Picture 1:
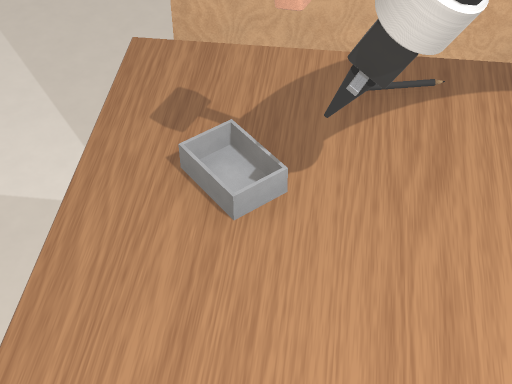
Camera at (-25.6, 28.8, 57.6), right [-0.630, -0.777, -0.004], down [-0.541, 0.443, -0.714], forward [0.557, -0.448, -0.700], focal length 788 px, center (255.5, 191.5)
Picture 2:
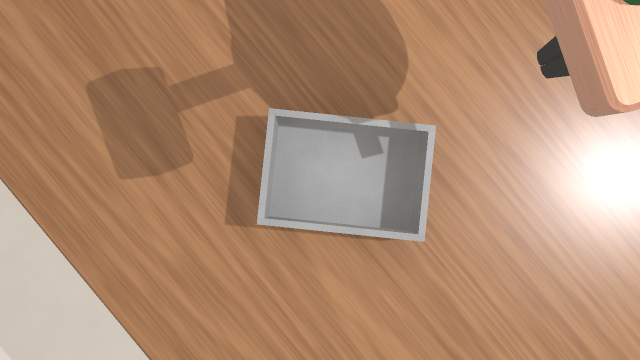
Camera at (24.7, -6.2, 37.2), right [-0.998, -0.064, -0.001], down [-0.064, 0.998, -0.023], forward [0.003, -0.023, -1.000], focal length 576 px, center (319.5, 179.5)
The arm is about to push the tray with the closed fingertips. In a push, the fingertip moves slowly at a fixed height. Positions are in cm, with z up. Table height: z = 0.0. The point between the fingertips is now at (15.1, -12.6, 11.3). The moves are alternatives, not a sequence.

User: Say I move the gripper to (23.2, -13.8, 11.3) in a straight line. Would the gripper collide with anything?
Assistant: No

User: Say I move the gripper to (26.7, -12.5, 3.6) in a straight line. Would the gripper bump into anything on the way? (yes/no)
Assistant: no

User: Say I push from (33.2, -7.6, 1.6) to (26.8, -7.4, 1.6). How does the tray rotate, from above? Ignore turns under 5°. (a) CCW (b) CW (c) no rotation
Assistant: c
